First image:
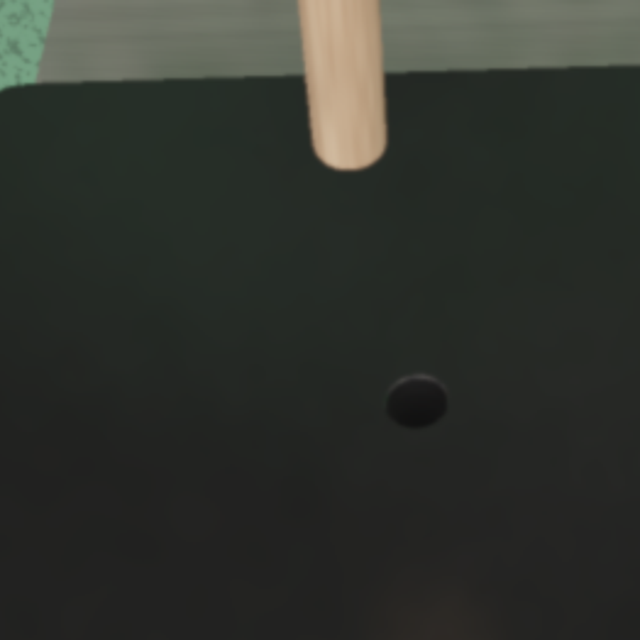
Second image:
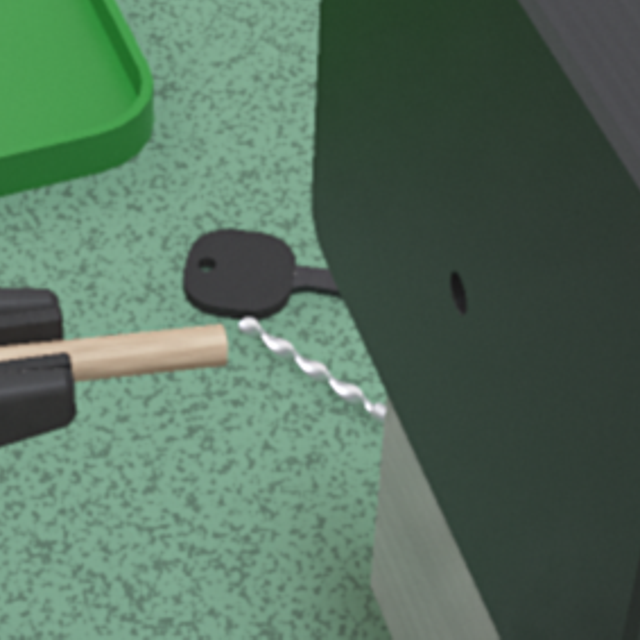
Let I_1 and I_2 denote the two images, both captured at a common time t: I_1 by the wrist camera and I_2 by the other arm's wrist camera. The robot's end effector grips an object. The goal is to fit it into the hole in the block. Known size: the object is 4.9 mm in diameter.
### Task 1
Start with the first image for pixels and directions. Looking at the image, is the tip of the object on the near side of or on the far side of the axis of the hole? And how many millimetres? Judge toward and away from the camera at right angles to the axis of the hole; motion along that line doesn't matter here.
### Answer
1.5 mm to the near side
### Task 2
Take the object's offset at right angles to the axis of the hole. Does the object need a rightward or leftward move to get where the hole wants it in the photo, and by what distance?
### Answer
Rightward, 2.1 mm
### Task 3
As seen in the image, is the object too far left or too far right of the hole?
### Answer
Too far left
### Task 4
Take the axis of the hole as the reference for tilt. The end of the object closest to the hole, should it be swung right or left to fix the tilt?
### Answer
It should be swung right.
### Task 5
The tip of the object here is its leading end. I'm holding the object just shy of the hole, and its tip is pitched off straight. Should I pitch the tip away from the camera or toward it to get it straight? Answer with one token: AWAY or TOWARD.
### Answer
TOWARD
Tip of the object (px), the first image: (349, 139)
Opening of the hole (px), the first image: (416, 401)
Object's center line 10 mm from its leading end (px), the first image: (340, 19)
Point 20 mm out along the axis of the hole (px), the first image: (393, 233)
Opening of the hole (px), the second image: (458, 292)
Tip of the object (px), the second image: (222, 345)
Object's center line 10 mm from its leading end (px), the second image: (139, 354)
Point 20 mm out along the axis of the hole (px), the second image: (303, 326)
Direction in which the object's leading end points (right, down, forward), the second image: [0.98, -0.08, 0.20]
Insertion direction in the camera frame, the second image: [0.96, -0.18, 0.21]
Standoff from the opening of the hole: 30.6 mm
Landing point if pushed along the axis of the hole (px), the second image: (464, 292)
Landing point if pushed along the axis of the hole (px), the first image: (395, 419)
